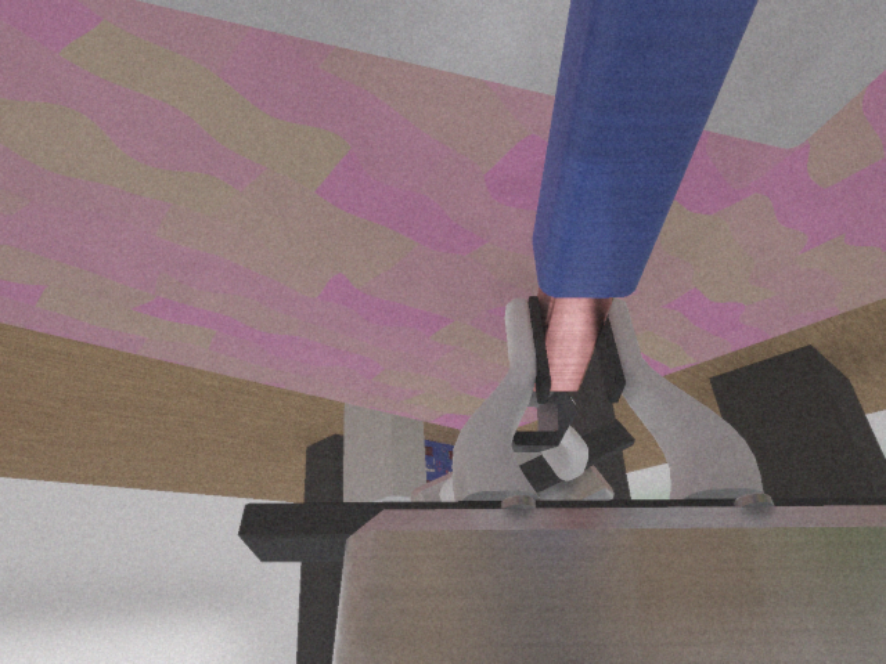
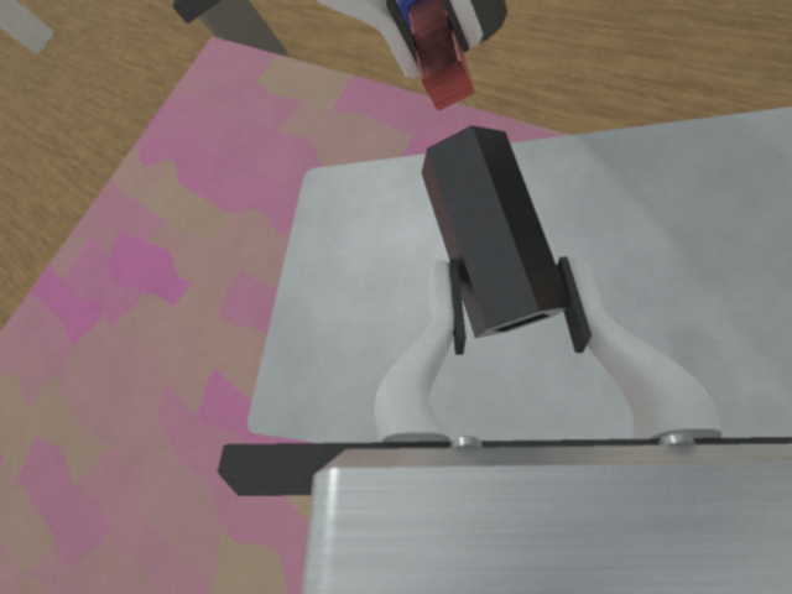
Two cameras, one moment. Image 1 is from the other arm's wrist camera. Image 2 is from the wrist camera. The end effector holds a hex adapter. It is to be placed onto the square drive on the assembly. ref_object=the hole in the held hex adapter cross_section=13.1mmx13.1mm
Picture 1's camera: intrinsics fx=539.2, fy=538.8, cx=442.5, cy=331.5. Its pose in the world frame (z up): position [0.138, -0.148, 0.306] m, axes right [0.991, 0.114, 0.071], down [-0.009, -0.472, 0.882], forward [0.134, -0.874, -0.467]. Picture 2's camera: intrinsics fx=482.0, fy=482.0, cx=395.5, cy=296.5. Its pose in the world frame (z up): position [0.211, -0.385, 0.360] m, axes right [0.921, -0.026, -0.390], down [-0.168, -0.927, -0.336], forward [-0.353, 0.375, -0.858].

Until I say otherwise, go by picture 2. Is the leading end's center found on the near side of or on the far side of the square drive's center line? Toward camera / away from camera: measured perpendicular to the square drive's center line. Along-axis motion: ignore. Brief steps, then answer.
Picture 2: leading end at [461, 152], square drive at [448, 86]
Picture 1: leading end at [535, 409], square drive at [552, 369]
Let g be the gap along the axis, d the offset away from picture 2's camera, and s the offset to the right in picture 2
s ≈ -0.6 mm
In picture 2 it looks 17.0 mm out along the axis: 0.59 g + 0.81 d = 17.0
In picture 1 it looks 12.9 mm out along the axis: 0.54 g - 0.72 d - 0.43 s = 12.9
Solving: g = 26.1 mm, d = 2.0 mm
Answer: far side
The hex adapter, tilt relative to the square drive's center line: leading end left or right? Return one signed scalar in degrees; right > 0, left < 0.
-6
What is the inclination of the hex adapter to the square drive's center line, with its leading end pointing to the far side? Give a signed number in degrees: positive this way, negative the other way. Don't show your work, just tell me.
-20
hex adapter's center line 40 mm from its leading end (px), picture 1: [523, 421]
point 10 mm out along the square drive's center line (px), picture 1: [547, 388]
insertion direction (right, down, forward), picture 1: [-0.02, -0.58, -0.81]
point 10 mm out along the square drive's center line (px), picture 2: [453, 108]
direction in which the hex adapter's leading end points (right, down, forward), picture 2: [-0.27, -0.93, 0.23]
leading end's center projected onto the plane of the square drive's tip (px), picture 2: [447, 93]
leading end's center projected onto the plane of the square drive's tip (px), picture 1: [547, 363]
